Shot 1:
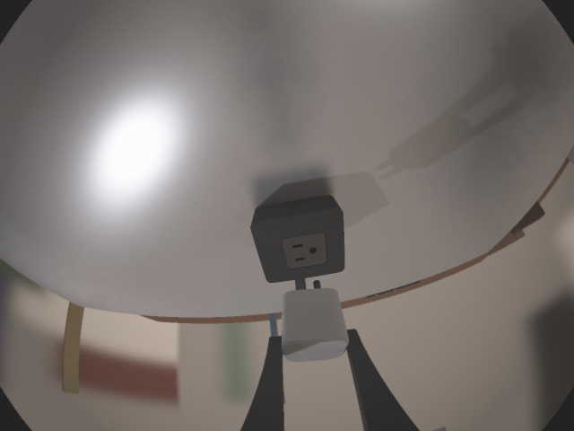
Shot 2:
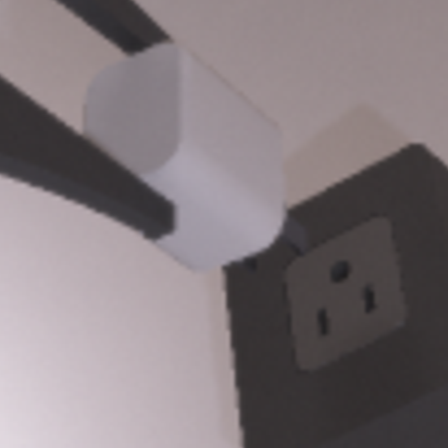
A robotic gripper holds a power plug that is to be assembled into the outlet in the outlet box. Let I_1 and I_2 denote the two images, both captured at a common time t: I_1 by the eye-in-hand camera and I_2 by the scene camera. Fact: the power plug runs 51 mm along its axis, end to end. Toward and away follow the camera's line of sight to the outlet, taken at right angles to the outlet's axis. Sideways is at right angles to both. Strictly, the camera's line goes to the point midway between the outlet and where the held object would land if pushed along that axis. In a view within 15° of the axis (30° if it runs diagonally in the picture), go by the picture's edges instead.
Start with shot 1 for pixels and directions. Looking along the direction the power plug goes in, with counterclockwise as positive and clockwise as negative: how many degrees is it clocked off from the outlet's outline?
-7°

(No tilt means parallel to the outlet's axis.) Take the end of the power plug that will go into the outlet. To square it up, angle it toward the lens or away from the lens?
Away from the lens

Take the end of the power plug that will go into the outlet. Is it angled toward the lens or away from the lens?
Toward the lens

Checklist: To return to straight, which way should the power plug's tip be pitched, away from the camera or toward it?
The tip should be pitched 2° away from the camera.

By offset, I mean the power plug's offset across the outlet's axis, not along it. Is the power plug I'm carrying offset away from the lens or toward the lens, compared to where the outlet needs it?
It's offset away from the lens.

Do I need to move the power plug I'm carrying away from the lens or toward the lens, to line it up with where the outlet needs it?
I need to move it toward the lens.

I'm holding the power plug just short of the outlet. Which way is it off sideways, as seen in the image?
Left.

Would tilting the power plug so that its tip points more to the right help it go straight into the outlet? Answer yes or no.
no
